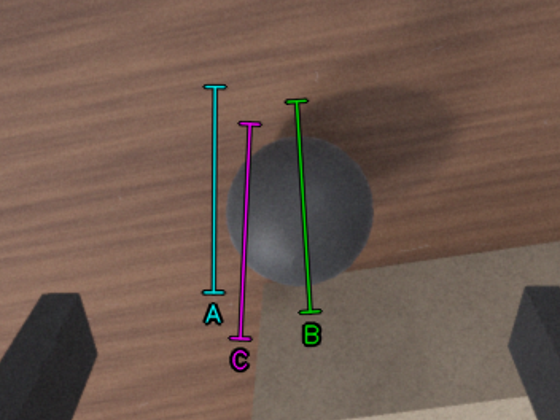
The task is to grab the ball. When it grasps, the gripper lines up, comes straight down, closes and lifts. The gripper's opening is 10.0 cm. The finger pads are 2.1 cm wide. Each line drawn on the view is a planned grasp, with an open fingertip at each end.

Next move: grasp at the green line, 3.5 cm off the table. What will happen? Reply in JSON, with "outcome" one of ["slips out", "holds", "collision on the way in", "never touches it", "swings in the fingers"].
{"outcome": "holds"}
